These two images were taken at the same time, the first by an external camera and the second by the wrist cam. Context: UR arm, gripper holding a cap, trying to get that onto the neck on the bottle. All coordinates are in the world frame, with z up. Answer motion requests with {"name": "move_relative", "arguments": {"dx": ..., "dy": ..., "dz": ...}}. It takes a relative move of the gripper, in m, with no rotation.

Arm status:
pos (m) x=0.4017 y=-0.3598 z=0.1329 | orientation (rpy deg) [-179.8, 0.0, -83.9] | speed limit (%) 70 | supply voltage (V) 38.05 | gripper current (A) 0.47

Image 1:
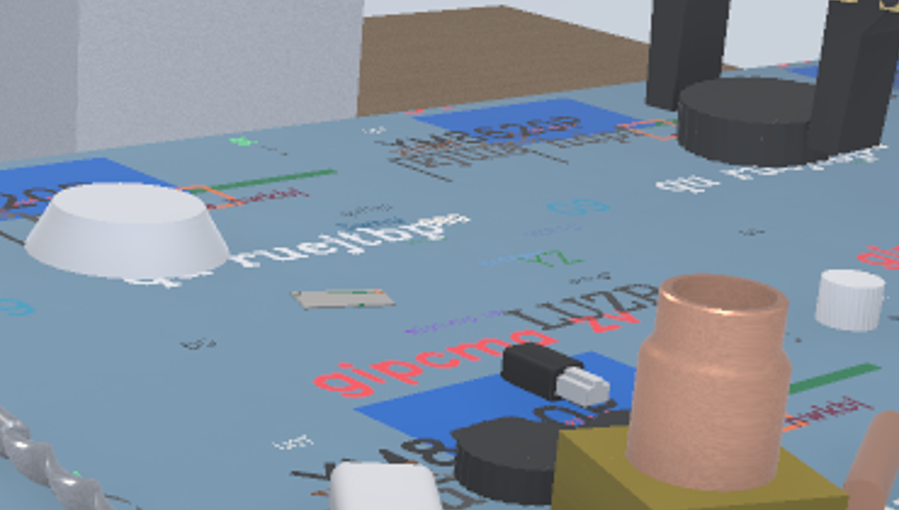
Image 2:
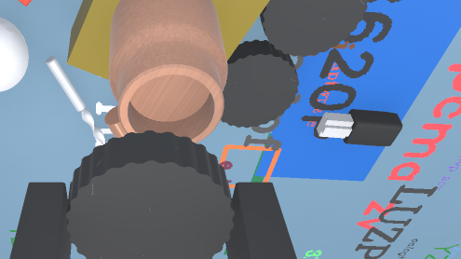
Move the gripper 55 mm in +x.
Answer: {"name": "move_relative", "arguments": {"dx": 0.0550, "dy": 0.0000, "dz": 0.0000}}

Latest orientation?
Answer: [-179.8, 0.0, -83.9]

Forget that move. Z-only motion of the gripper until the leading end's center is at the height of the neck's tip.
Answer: {"name": "move_relative", "arguments": {"dx": 0.0000, "dy": 0.0000, "dz": -0.0470}}
